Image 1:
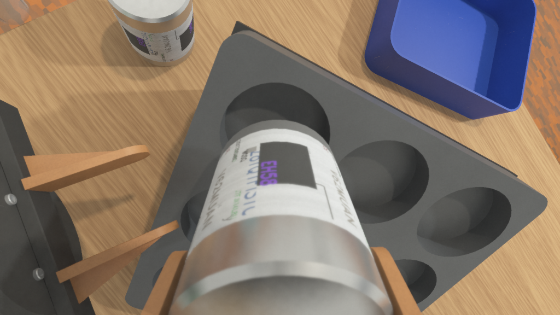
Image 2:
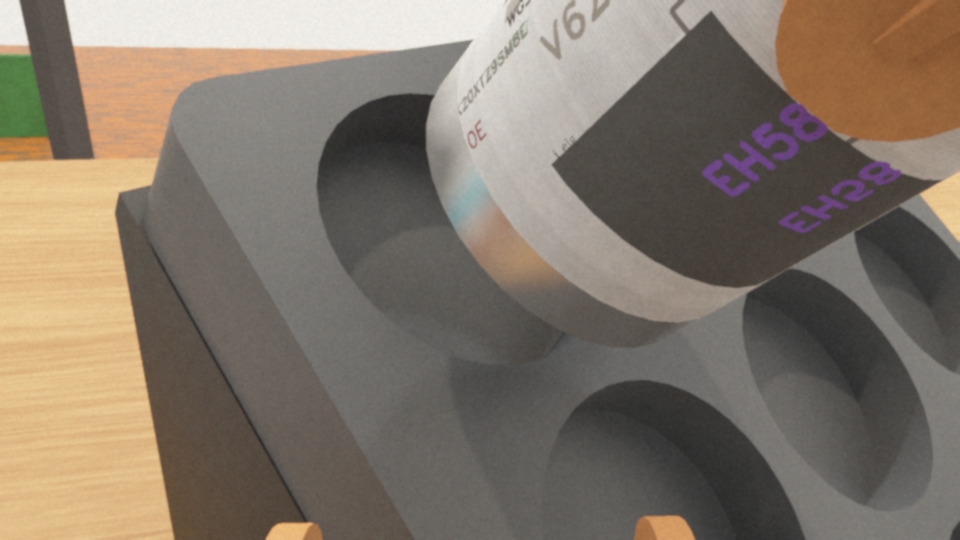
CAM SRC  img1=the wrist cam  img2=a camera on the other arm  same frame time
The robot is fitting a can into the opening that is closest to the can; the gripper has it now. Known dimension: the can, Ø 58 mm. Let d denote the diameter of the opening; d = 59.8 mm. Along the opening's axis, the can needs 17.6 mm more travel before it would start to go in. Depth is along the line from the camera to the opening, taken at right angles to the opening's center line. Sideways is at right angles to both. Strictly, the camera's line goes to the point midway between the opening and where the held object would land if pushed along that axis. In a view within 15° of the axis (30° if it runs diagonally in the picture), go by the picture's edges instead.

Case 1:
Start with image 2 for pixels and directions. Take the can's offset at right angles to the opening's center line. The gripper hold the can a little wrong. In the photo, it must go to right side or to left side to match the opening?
Left side
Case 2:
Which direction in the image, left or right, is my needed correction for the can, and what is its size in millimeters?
Left, 10.4 mm
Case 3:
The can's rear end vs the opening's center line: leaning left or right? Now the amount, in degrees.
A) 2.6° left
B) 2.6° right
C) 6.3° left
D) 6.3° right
B
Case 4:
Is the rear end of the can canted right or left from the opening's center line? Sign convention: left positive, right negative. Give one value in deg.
-2.6
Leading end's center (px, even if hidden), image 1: [276, 171]
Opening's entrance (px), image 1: [275, 138]
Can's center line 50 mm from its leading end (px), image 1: [279, 252]
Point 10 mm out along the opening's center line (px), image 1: [275, 146]
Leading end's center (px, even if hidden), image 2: [569, 197]
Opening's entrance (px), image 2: [470, 217]
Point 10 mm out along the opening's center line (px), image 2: [497, 187]
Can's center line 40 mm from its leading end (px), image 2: [748, 39]
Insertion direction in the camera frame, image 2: [-0.48, 0.49, 0.73]
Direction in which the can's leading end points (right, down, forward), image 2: [-0.52, 0.46, 0.72]
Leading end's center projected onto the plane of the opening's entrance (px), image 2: [517, 248]
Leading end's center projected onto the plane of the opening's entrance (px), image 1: [276, 155]
